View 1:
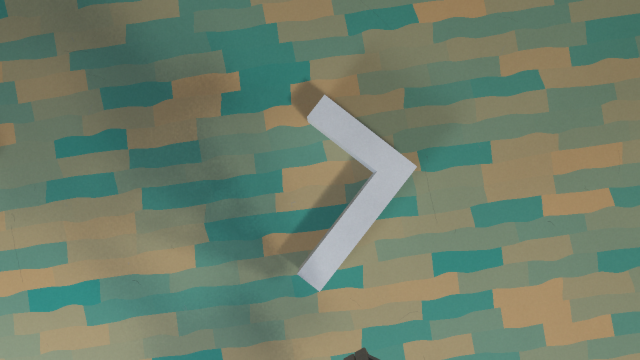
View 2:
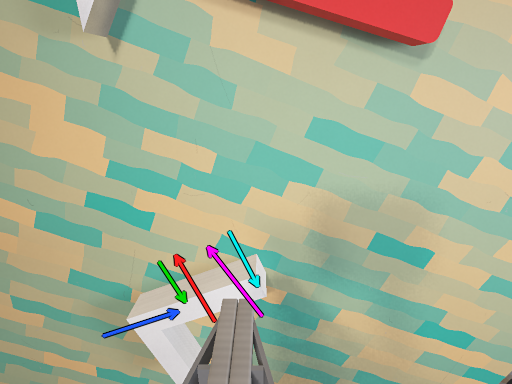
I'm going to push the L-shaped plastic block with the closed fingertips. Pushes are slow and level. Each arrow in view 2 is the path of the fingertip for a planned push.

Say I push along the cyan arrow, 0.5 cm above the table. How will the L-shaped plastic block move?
It slides, and turns clockwise by about 20° (seen from above).
